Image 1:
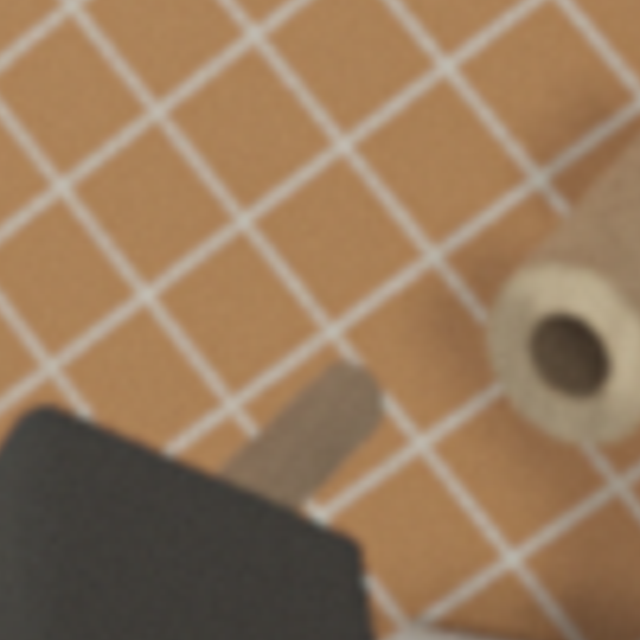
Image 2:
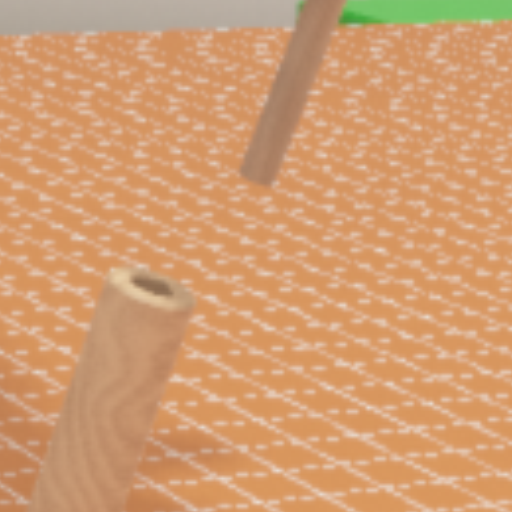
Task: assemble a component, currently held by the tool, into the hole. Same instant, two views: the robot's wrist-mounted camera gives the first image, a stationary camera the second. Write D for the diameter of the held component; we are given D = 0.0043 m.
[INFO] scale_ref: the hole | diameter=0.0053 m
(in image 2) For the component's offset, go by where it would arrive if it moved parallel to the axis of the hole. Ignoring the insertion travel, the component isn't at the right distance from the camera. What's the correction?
Move it farther from the camera.

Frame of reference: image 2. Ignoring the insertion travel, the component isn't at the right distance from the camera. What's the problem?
It's too close to the camera.

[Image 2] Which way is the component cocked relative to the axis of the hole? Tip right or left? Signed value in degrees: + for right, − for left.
-1.5

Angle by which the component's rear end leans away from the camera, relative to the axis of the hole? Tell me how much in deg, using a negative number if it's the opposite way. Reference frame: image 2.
0.5

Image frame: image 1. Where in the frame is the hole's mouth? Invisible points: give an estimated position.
(568, 356)

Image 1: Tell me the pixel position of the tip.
(351, 398)

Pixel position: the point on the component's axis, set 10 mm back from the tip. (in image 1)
(273, 475)

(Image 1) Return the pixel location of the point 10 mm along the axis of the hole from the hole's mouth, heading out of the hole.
(514, 423)

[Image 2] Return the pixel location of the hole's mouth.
(152, 285)

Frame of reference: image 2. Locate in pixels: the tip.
(256, 178)

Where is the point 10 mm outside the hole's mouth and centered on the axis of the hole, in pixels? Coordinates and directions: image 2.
(179, 208)

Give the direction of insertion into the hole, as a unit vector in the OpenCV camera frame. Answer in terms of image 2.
[-0.27, 0.89, 0.36]

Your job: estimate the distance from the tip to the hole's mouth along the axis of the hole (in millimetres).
17

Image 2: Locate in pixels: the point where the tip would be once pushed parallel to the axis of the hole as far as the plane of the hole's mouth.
(207, 314)

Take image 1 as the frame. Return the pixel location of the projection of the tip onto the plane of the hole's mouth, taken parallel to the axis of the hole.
(458, 286)

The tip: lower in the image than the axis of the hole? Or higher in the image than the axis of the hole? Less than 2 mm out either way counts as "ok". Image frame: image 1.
higher

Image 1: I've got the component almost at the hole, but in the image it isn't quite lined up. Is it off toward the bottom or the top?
top
